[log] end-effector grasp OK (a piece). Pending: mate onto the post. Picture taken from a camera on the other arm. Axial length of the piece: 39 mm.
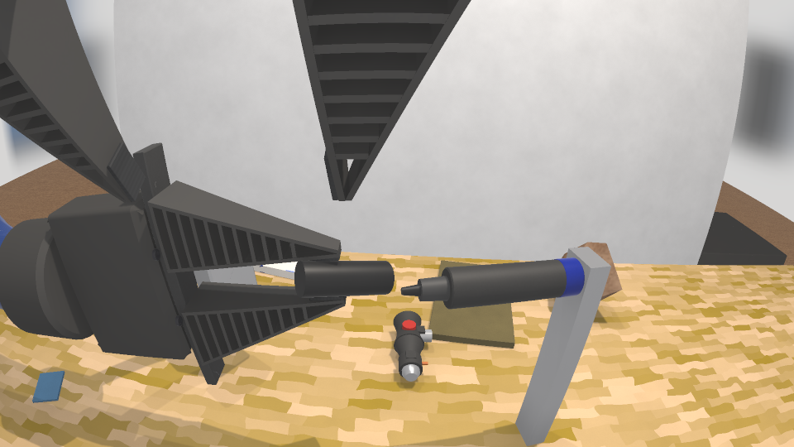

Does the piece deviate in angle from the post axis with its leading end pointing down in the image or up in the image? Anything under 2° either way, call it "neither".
neither

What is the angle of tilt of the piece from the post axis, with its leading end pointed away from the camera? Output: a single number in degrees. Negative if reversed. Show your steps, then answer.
If it were straight, the piece would be seen about 82° from end-on
It's seen about 60° from end-on
Its rear end leans 82 - 60 = 22° closer to the camera, so its leading end points farther from the camera
Answer: 22

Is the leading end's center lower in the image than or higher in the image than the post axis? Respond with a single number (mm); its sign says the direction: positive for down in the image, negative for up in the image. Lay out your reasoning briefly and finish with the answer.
Leading end at [386, 277], post at [401, 291]
Gap along the axis ≈ 4.5 mm
Pushed straight on, it lands at [396, 277]
Its miss has a component of 14.6 px up in the image
Scale that way ≈ 2.37 px/mm
Offset = 14.6 / 2.37 = 6.2 mm
Answer: -6.2

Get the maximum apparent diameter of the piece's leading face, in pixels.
34 px

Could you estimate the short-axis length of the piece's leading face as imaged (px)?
17 px

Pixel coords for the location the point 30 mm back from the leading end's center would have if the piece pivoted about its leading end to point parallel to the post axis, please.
[316, 280]

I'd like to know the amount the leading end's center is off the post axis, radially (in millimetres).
11.9 mm
